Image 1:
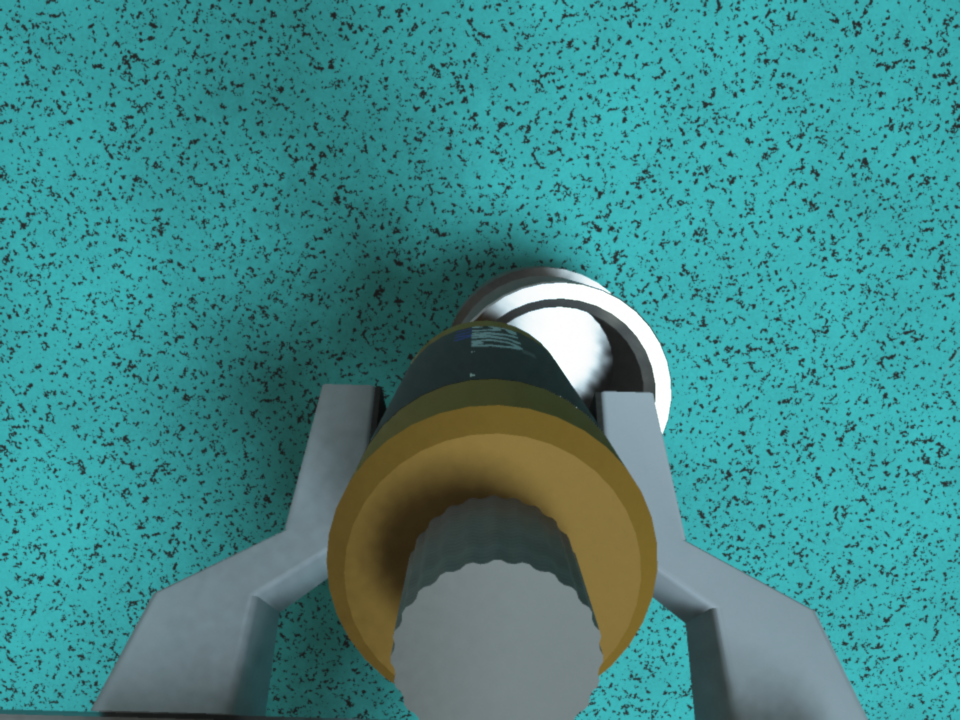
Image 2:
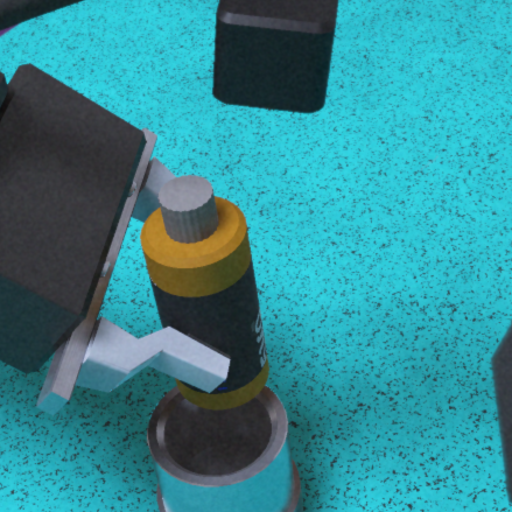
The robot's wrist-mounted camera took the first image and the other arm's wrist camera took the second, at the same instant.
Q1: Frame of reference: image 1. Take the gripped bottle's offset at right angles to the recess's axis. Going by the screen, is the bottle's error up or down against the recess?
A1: The error is up on the screen.

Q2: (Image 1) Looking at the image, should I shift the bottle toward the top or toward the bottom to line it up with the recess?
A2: Shift it toward the bottom of the image.

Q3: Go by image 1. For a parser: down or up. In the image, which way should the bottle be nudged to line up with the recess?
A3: down

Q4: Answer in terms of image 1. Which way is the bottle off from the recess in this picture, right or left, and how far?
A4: Left, 15 mm

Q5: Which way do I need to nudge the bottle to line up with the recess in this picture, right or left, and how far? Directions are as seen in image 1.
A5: Right, 15 mm
